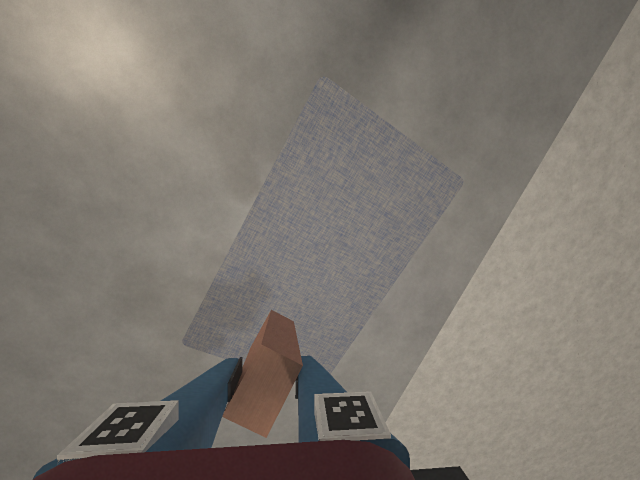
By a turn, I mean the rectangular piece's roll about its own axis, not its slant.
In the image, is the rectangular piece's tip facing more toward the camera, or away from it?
Away
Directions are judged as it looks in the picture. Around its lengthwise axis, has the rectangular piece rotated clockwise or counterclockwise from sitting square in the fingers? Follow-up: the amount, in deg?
28 deg clockwise
